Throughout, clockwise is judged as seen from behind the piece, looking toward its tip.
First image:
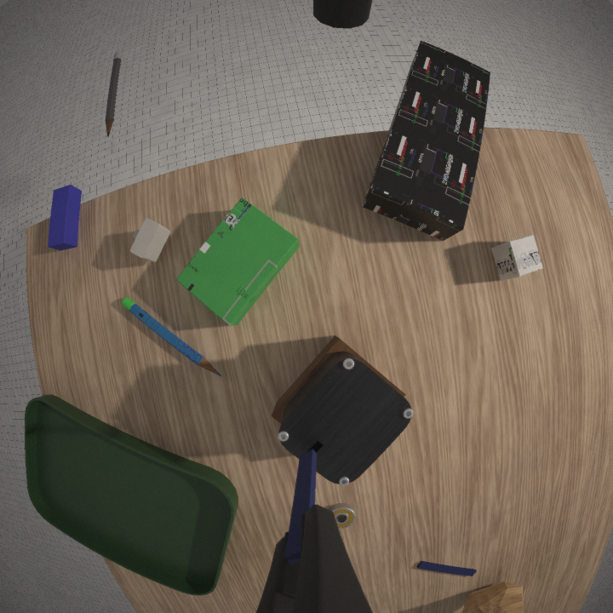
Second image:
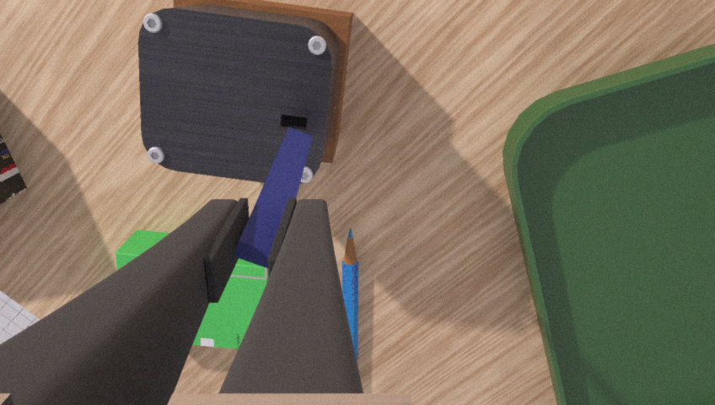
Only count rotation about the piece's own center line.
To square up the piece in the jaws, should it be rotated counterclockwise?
yes
